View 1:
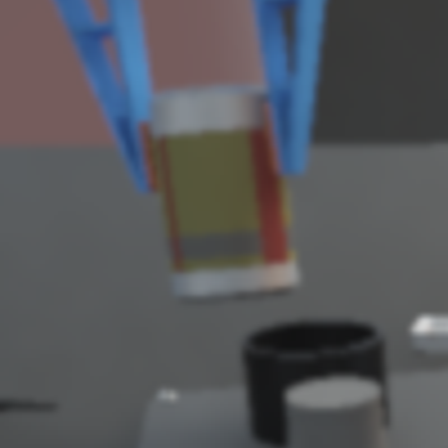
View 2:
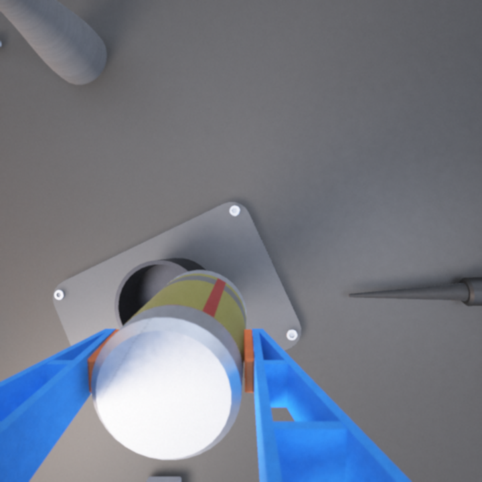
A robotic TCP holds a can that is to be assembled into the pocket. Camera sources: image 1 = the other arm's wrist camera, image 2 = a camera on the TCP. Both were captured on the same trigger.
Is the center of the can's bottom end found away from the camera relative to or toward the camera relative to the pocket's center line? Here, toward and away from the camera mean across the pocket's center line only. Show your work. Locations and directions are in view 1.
View 1: leading end at (237, 296), pocket at (312, 335)
View 2: leading end at (202, 312), pocket at (158, 307)
Let g be the gap along the axis, d the offset away from view 1's camera, and s the offset to the right in view 1
s ≈ -18.2 mm
In view 1 it looks 11.5 mm out along the axis: 0.97 g + 0.25 d + 0.01 s = 11.5
In view 2 it looks 8.7 mm across the axis (down is positive): 1.0 d - 0.04 s = 8.7
Solving: g = 10.0 mm, d = 8.0 mm
=> away
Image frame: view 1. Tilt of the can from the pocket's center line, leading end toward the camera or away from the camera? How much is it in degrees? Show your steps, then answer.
If it were straight, the can would be seen about 77° from end-on
It's seen about 86° from end-on
Its tail end leans 86 - 77 = 9° away from the camera, so its leading end points toward the camera
=> 9° toward
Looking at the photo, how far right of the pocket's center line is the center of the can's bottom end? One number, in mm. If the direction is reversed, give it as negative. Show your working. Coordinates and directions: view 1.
Leading end at (237, 296), pocket at (312, 335)
Gap along the axis ≈ 9.9 mm
Pushed straight in, it lands at (241, 333)
Its miss has a component of 71.0 px left
Scale that way ≈ 3.91 px/mm
Offset = 71.0 / 3.91 = 18.2 mm
=> -18.2
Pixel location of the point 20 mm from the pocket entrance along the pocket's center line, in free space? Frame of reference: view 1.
(306, 258)
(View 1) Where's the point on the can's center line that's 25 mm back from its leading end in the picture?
(224, 197)
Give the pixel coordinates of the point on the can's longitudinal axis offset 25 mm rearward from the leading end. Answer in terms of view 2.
(188, 342)
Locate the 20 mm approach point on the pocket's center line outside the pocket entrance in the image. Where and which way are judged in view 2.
(136, 318)
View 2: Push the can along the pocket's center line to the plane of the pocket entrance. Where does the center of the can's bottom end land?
(208, 307)
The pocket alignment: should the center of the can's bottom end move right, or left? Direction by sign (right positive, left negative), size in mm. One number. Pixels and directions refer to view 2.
-19.8
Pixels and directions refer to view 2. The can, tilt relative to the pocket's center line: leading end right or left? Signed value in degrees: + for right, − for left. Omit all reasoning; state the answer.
-5
